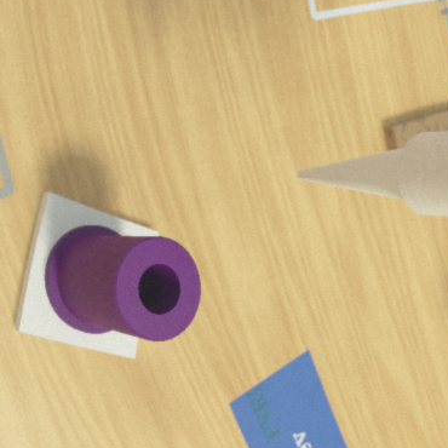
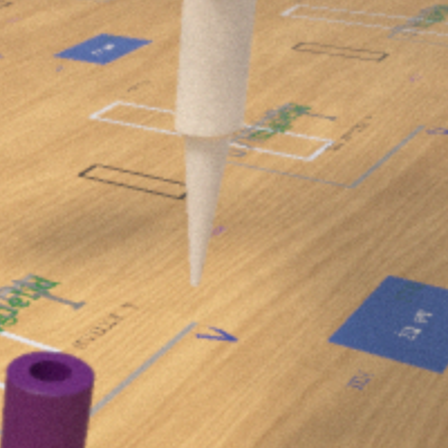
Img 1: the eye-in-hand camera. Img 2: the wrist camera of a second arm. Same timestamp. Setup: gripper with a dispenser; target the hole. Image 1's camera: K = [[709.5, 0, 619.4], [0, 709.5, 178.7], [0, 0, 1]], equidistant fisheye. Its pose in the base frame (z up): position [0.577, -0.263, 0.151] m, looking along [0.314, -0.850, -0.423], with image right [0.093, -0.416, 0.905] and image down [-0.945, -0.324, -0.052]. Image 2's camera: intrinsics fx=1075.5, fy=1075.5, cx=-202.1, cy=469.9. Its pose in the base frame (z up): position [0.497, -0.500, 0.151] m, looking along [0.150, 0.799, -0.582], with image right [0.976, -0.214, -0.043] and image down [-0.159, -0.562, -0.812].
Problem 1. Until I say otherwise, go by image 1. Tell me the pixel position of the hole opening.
x=159, y=289
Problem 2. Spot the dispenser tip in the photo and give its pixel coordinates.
x=301, y=174
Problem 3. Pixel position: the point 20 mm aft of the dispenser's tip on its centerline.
x=379, y=174
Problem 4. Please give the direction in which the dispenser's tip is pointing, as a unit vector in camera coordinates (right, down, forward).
[-0.87, 0.00, 0.49]
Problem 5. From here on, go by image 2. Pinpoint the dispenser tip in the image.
x=195, y=284
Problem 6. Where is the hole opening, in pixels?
x=50, y=371
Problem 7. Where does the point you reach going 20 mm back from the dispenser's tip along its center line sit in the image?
x=203, y=182
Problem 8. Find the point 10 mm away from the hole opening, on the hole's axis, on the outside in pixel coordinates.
x=54, y=328
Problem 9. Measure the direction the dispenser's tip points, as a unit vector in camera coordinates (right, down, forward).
[0.12, 0.83, 0.55]
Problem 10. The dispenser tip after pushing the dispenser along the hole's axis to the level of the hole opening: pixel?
x=177, y=379
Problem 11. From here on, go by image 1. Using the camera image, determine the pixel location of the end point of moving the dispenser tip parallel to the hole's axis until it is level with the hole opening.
x=232, y=181
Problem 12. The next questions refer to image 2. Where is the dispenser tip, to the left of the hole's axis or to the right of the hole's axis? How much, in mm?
24.9 mm right
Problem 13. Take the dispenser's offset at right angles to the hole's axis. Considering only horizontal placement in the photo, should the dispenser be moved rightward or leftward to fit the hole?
It should be moved leftward.
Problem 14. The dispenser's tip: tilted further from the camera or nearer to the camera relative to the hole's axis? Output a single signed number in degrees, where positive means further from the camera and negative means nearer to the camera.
0
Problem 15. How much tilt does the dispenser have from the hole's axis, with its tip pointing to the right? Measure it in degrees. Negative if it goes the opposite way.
5
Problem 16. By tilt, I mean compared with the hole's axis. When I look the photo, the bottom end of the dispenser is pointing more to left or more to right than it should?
right
